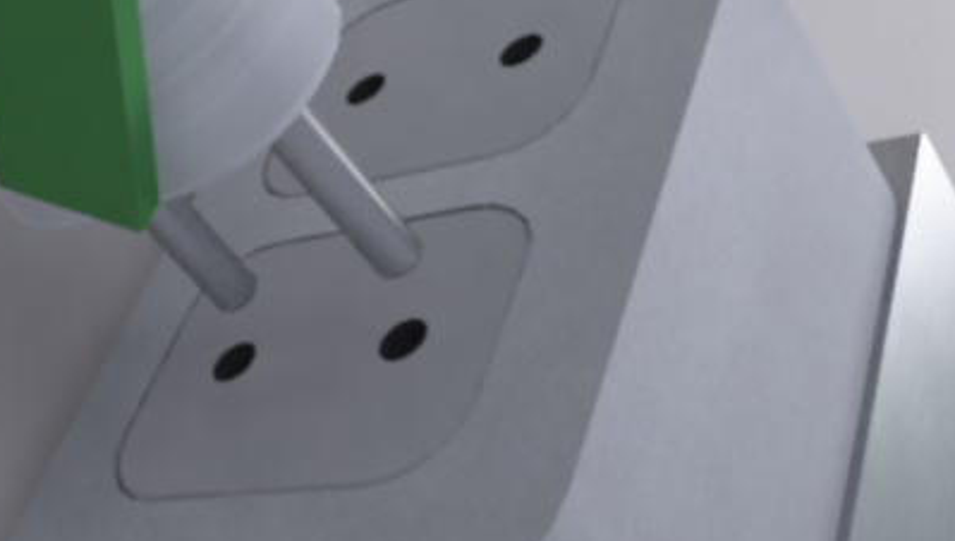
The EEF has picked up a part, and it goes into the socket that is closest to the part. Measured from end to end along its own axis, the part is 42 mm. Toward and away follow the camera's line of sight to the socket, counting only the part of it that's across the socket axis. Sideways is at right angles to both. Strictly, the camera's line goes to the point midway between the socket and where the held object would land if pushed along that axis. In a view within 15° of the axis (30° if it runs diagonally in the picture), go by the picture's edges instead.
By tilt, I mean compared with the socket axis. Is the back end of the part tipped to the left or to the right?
left

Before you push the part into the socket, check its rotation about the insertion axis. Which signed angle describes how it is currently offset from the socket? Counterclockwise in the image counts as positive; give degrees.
-3°

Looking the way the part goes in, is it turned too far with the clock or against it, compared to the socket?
With it

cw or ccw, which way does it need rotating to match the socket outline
ccw

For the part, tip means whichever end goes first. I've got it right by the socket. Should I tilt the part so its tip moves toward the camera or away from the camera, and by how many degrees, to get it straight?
Tip away from the camera, 4°

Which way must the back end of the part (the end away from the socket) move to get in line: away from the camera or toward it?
Toward it

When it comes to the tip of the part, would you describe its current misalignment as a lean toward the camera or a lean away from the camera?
Toward

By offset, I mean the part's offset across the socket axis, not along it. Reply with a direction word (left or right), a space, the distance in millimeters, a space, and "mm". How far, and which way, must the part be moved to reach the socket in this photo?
left 4 mm

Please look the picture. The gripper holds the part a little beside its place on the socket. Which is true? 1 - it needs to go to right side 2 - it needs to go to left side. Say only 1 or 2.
2

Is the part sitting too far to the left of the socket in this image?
No

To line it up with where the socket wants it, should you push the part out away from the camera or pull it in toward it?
Push out
